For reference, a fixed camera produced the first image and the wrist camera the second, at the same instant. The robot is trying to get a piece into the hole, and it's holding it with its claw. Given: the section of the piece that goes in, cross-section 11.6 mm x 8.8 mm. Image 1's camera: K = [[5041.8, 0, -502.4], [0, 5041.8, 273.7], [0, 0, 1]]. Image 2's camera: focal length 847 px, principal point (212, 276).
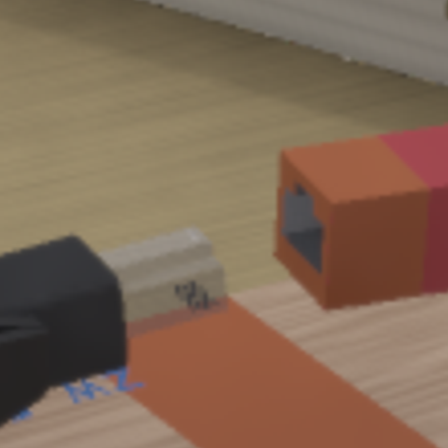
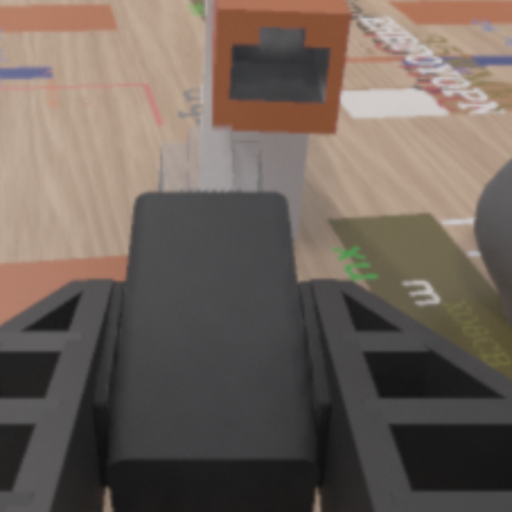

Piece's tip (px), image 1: (209, 269)
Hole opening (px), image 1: (302, 230)
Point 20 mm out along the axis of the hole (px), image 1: (158, 252)
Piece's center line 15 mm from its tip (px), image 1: (103, 299)
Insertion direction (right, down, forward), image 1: [0.96, -0.14, 0.24]
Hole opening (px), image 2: (279, 74)
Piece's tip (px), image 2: (210, 164)
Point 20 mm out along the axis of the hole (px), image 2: (291, 140)
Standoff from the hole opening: 9 mm
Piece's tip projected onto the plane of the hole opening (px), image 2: (210, 134)
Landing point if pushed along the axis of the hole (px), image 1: (273, 259)
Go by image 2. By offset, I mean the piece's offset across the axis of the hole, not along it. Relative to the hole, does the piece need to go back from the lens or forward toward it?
Forward toward the lens, 7 mm.
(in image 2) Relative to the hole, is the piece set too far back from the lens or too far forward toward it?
Too far back from the lens, 7 mm.
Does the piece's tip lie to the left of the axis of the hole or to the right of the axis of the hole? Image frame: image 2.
Left
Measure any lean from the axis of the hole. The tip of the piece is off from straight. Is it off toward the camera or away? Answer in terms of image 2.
toward
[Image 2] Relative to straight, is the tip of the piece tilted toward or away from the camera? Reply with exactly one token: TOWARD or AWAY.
TOWARD
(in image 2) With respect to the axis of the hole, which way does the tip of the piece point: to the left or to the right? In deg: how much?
0 degrees
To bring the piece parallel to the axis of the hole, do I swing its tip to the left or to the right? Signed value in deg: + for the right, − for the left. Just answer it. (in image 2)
0
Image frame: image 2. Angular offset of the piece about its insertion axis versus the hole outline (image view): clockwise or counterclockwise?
counterclockwise
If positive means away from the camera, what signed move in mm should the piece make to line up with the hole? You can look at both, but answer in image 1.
-11 mm
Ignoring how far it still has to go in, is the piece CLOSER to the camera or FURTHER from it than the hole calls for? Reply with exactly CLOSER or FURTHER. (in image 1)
FURTHER
